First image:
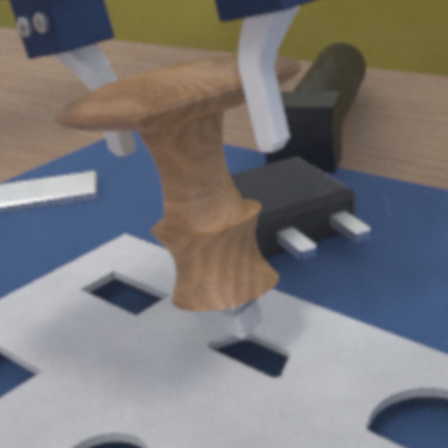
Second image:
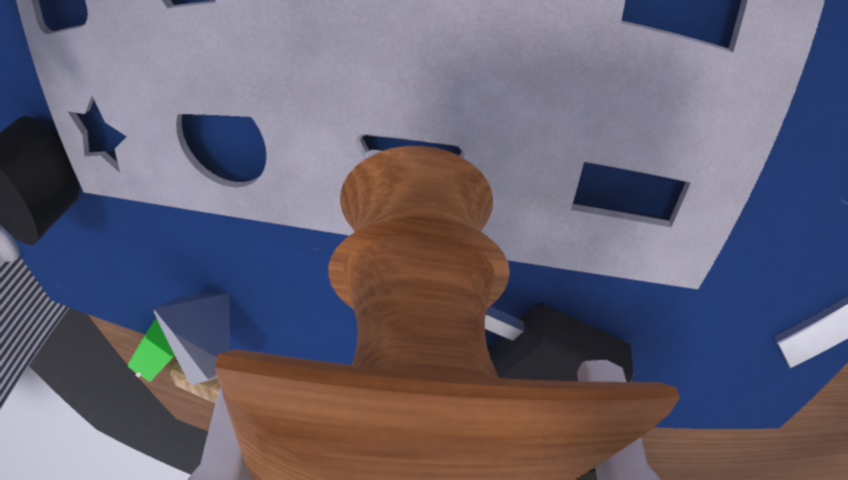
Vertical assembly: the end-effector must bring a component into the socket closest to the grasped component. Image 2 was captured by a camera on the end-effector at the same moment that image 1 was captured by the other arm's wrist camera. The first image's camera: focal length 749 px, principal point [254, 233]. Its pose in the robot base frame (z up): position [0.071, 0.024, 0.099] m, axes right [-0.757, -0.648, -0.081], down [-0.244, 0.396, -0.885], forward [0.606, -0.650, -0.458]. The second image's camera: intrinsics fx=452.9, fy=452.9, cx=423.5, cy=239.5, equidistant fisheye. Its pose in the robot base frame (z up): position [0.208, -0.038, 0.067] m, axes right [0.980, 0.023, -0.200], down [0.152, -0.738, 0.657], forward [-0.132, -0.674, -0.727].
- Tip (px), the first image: [233, 321]
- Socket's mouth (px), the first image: [254, 350]
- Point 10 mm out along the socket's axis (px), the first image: [251, 319]
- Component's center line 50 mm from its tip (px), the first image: [184, 141]
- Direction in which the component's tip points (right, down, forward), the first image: [0.23, 0.93, 0.28]
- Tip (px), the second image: [416, 175]
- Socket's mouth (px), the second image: [409, 162]
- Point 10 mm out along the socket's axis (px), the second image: [398, 185]
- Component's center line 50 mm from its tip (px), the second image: [423, 385]
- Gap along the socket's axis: 9.7 mm
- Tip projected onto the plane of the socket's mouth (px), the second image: [424, 153]
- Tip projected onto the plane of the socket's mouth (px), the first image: [236, 350]
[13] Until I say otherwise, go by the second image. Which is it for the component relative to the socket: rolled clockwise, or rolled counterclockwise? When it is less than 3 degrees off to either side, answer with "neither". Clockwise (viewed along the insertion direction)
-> Clockwise
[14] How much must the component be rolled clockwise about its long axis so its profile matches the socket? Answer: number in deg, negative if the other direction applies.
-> -13
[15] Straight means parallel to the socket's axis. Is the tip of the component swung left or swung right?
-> It's swung left.
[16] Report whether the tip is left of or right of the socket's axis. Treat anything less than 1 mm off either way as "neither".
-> Right
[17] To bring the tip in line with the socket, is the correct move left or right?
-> Left
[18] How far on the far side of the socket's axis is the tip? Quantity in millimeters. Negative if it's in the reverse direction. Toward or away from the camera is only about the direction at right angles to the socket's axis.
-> -4.0
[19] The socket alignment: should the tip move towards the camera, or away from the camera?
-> Away
